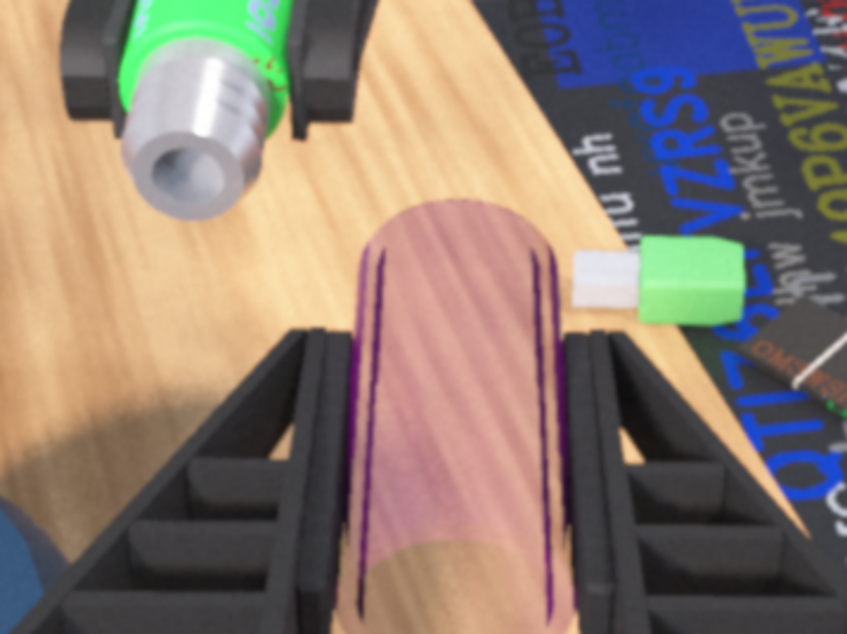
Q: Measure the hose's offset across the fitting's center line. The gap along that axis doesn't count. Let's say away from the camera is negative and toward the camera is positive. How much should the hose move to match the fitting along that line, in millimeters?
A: -9.1 mm

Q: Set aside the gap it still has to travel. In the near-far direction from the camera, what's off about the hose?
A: It's too near the camera.

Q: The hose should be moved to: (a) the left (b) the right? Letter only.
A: a

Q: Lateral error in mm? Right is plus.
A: 26.9 mm
